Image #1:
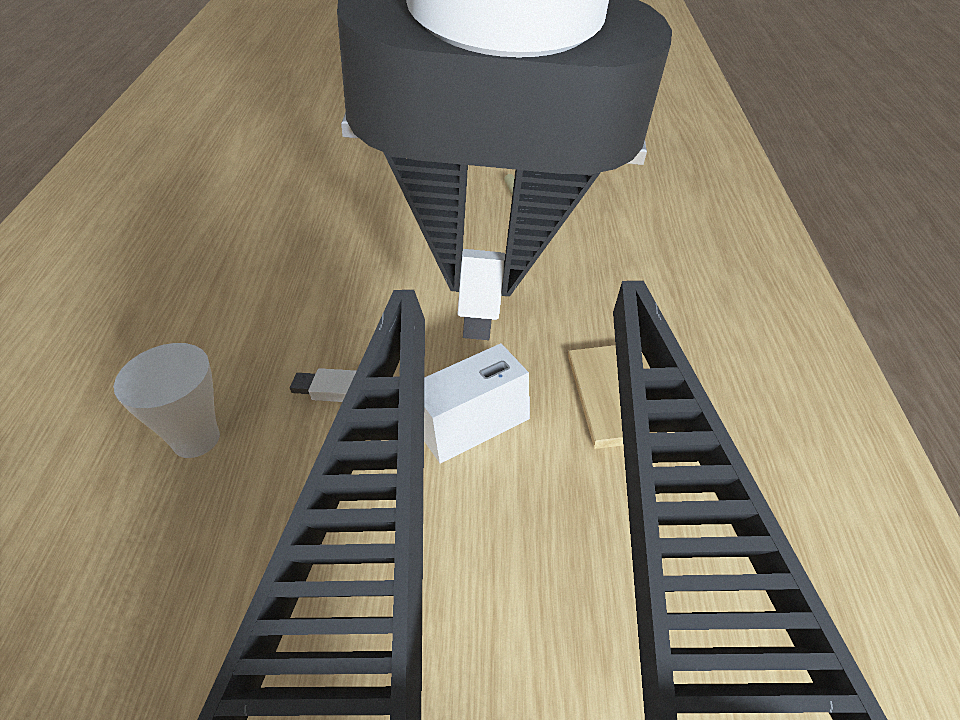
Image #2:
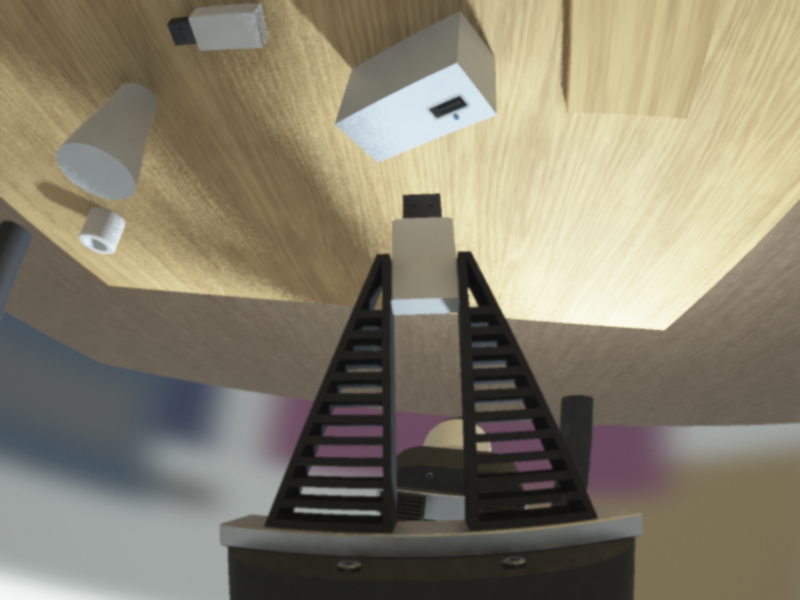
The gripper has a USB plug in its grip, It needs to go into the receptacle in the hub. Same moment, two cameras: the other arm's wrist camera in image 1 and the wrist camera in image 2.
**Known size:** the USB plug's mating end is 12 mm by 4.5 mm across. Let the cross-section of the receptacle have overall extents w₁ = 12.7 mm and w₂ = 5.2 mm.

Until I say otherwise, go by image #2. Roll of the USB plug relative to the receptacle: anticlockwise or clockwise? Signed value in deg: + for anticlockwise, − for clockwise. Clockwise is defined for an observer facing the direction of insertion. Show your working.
Across its tip, its midline runs from (402, 199) to (440, 197)
Matched to the receptacle, that would run from (406, 206) to (437, 190)
So it's rolled about 33° clockwise
Answer: -33

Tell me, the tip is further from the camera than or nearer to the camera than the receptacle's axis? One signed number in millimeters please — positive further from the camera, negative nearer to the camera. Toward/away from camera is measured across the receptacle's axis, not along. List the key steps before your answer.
Image #2: tip at (421, 198), receptacle at (448, 107)
Image #1: tip at (476, 336), receptacle at (494, 369)
Let g be the gap along the axis, d the offset away from image #2's camera, and s the offset to the right in image #2
s ≈ -5.4 mm
In image #2 it looks 29.5 mm out along the axis: 0.67 g + 0.74 d + 0.02 s = 29.5
In image #1 it looks 15.2 mm out along the axis: 0.71 g - 0.69 d - 0.11 s = 15.2
Solving: g = 31.6 mm, d = 11.4 mm
Answer: +11.4

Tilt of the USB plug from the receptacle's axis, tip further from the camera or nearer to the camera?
further

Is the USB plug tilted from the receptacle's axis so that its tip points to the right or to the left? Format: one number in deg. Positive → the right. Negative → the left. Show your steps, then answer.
Tip at (421, 198)
30 mm back along its center line: (424, 274)
If it were straight, that would be at (411, 282)
The difference has a component of 12.4 px to the right
At about 3.57 px/mm, that's 12.4 / 3.57 = 3.5 mm
Its back end leans asin(3.5 / 30) = 7° that way, so its tip points to the left
Answer: -7

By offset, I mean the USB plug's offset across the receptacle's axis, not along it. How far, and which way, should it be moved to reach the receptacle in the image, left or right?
5.4 mm right

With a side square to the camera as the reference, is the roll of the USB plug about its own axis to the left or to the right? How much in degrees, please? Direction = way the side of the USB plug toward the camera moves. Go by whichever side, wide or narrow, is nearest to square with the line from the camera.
0°
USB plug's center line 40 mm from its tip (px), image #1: (483, 255)
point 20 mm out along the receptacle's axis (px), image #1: (492, 339)
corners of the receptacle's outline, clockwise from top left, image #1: (480, 371), (502, 361), (508, 367), (486, 378)
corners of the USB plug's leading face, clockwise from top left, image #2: (402, 194), (440, 192), (440, 202), (403, 204)
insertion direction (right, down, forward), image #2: [0.12, -0.91, 0.39]
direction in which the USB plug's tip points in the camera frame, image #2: [0.00, -0.84, 0.55]
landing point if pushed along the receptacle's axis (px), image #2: (430, 128)
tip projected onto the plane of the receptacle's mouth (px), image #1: (480, 386)
